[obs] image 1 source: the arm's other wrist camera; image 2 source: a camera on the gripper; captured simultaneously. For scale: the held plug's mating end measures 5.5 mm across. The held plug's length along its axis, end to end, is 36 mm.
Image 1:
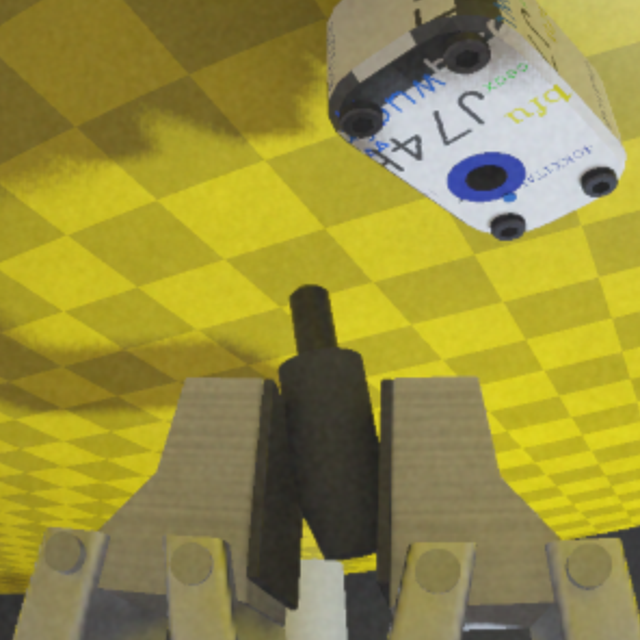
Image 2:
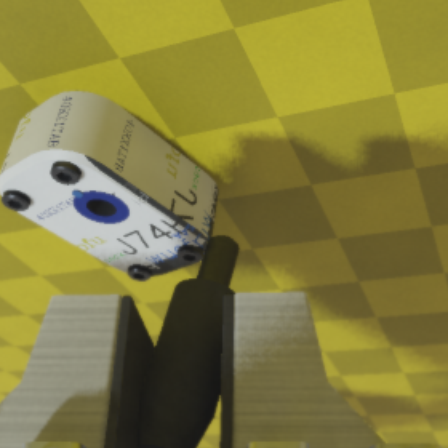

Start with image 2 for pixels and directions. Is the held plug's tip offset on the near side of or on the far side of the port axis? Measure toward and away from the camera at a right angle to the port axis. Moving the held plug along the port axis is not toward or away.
near side
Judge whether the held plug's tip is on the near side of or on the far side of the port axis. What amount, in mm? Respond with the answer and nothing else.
13.6 mm to the near side
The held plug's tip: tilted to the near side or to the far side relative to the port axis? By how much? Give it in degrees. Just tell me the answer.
1° to the far side
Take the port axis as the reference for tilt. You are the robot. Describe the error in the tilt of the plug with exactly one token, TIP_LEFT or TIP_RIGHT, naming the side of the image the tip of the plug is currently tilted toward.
TIP_RIGHT
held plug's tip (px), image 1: [308, 290]
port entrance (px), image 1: [486, 178]
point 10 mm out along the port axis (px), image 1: [497, 239]
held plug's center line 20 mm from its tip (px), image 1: [331, 431]
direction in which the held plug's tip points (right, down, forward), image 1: [-0.20, -0.87, 0.45]
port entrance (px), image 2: [101, 207]
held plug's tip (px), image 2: [224, 241]
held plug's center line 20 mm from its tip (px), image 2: [193, 349]
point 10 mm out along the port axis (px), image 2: [89, 252]
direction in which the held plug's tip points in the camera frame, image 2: [0.22, -0.77, 0.60]
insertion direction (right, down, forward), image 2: [0.10, -0.82, 0.57]
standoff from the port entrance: 10.6 mm
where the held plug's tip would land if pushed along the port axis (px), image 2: [231, 190]
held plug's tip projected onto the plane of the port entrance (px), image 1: [307, 225]
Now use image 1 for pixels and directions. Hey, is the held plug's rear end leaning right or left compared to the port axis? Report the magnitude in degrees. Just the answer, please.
7° right
